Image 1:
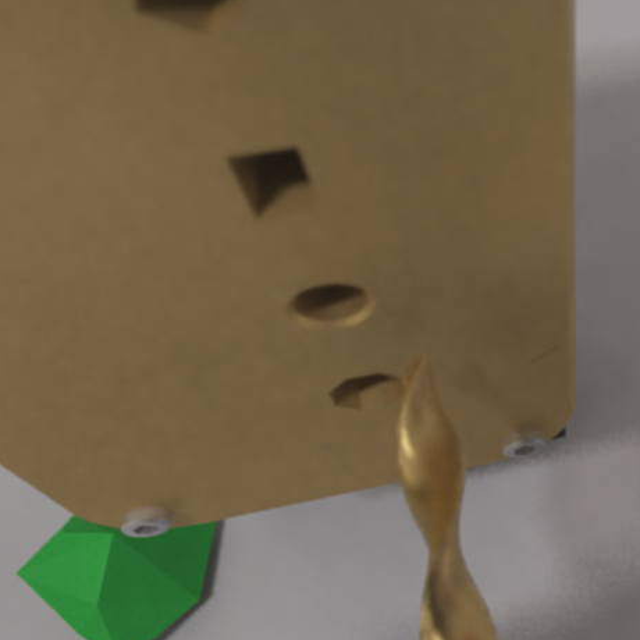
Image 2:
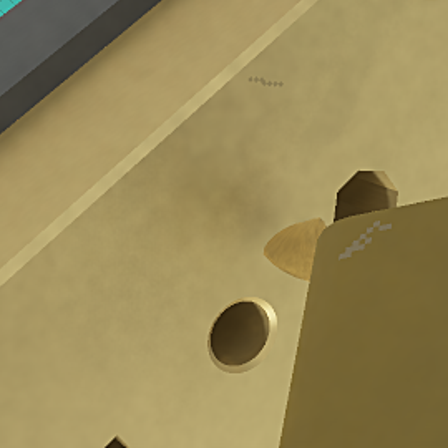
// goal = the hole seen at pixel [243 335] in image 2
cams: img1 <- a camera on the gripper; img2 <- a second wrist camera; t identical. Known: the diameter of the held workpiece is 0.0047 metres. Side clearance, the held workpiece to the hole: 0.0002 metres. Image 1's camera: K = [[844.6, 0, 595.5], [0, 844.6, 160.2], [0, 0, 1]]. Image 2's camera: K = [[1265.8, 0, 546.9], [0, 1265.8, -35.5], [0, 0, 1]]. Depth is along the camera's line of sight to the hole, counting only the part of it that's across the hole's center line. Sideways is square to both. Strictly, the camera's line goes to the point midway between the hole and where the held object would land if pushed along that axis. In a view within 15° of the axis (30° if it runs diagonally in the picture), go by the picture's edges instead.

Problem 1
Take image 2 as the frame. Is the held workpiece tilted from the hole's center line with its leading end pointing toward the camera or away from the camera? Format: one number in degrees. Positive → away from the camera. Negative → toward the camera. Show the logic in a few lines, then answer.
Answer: If it were straight, the held workpiece would be seen about 33° from end-on
It's seen about 30° from end-on
Its back end leans 33 - 30 = 3° toward the camera, so its leading end points away from the camera
So: +3
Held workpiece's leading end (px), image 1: [417, 373]
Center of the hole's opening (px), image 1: [331, 307]
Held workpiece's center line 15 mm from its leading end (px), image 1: [450, 587]
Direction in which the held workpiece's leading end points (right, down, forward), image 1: [-0.27, -0.75, 0.61]
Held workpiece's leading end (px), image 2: [289, 240]
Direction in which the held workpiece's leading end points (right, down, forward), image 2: [-0.63, -0.02, 0.77]
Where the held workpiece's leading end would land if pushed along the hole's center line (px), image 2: [271, 231]
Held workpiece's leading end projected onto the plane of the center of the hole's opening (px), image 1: [414, 338]
